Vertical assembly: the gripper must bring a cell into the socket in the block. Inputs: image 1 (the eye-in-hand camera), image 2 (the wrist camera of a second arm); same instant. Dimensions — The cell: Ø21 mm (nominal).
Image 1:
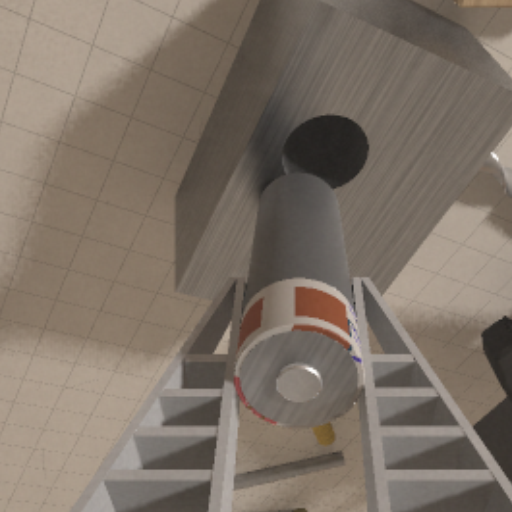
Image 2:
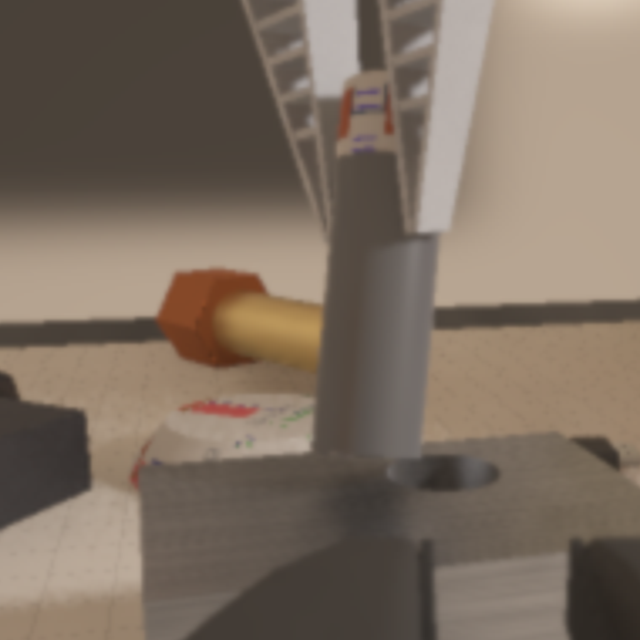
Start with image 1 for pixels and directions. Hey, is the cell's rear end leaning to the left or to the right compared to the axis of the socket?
left

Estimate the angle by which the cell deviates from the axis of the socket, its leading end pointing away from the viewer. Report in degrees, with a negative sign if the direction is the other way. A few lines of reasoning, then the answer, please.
Leading end at (298, 210)
50 mm back along its center line: (298, 313)
If it were straight, that would be at (336, 360)
The difference has a component of 46.6 px toward the viewer
At about 3.34 px/mm, that's 46.6 / 3.34 = 14.0 mm
Its rear end leans asin(14.0 / 50) = 16° that way, so its leading end points away from the viewer
=> 16

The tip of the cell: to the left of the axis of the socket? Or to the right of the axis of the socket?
left

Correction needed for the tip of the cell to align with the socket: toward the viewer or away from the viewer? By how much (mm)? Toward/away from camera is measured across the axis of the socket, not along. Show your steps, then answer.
Image 1: leading end at (298, 210), socket at (325, 154)
Image 2: leading end at (365, 455), socket at (443, 471)
Let g be the gap along the axis, d the offset away from image 1's camera, and s the offset to the right in image 1
s ≈ -10.6 mm
In image 1 it looks 11.2 mm out along the axis: 0.56 g + 0.83 d + 0.05 s = 11.2
In image 2 it looks 2.8 mm out along the axis: 0.95 g - 0.28 d - 0.17 s = 2.8
Solving: g = 4.4 mm, d = 11.2 mm
=> toward, 11.2 mm

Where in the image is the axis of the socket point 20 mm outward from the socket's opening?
(341, 201)

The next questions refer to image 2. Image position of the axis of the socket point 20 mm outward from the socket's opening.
(444, 371)

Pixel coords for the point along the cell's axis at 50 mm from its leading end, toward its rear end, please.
(388, 193)

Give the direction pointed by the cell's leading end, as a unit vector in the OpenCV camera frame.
[-0.09, 1.00, -0.02]

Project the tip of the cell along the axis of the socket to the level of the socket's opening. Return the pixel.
(365, 477)

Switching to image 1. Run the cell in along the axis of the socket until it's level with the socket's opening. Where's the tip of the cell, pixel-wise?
(296, 200)
